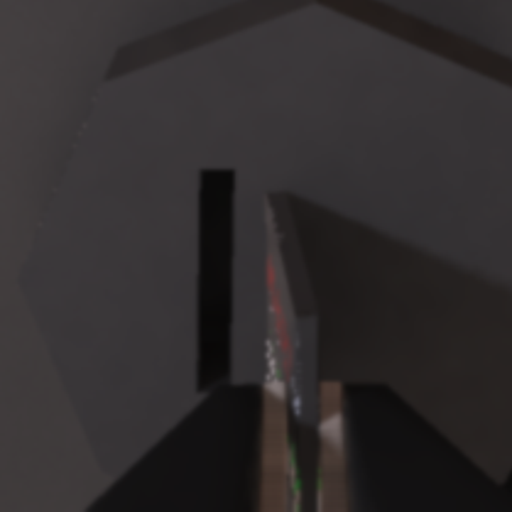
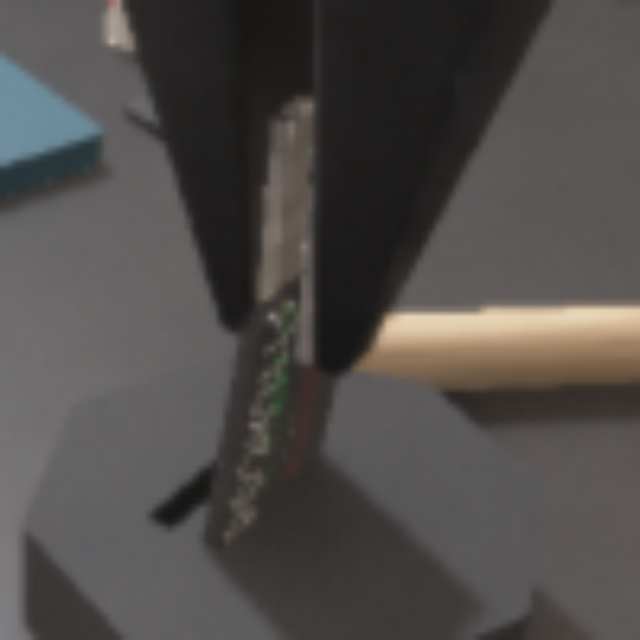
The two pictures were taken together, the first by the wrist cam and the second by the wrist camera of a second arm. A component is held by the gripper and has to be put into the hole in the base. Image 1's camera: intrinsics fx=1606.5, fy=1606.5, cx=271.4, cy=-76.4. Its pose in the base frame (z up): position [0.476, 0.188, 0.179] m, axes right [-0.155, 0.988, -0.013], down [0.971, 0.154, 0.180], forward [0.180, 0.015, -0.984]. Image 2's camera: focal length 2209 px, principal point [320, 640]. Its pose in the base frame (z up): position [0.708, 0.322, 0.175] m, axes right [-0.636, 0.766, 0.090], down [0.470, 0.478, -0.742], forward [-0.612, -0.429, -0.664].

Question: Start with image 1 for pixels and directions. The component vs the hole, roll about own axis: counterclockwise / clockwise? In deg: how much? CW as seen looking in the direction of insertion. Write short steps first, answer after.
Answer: Across its leading end, its midline runs from [267, 297] to [286, 296]
Matched to the hole, that would run from [267, 296] to [286, 296]
So it's rolled about 2° counterclockwise
So: Counterclockwise, 2 deg
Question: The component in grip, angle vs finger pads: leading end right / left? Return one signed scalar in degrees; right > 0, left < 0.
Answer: -6
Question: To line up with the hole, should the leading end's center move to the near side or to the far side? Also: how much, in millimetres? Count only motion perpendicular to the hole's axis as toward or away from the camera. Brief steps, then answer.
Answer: Image 1: leading end at [277, 296], hole at [215, 282]
Image 2: leading end at [263, 496], hole at [221, 470]
Let g be the gap along the axis, d the offset away from image 1's camera, and s the offset to the right in image 1
s ≈ 6.8 mm
In image 1 it looks 0.7 mm out along the axis: 0.39 g + 0.92 d - 0.04 s = 0.7
In image 2 it looks -2.6 mm out along the axis: 0.79 g - 0.5 d - 0.34 s = -2.6
Solving: g = 0.2 mm, d = 1.0 mm
So: Near side, 1.0 mm
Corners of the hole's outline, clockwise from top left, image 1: [199, 168], [234, 169], [230, 393], [196, 392]
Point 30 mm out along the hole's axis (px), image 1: [199, 416]
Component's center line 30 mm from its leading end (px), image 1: [306, 433]
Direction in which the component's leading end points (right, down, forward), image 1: [-0.08, -0.18, 0.98]
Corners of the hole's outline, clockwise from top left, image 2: [145, 517], [267, 414], [293, 425], [172, 530]
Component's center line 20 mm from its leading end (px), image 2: [291, 361]
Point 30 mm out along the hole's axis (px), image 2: [238, 252]
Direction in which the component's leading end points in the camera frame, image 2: [-0.17, 0.70, 0.69]
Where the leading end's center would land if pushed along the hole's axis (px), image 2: [262, 497]
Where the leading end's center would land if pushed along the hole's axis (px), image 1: [277, 295]
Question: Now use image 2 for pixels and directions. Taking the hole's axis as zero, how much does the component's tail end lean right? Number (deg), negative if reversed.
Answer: 5
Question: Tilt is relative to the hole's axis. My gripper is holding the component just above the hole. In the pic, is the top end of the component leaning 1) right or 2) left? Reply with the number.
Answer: 1
